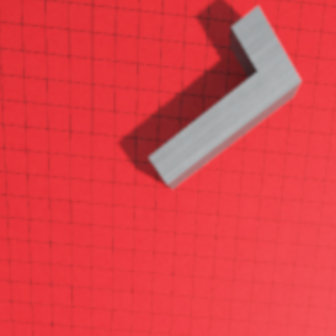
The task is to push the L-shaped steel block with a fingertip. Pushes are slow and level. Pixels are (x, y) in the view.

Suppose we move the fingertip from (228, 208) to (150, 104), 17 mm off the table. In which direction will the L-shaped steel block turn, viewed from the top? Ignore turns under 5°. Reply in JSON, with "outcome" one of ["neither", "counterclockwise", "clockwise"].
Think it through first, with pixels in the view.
In the view, it goes mostly up.
The center of mass is at (230, 110).
The push's line passes left of the center of mass.
Pushing up, left of the center of mass, turns it clockwise.
Answer: {"outcome": "clockwise"}
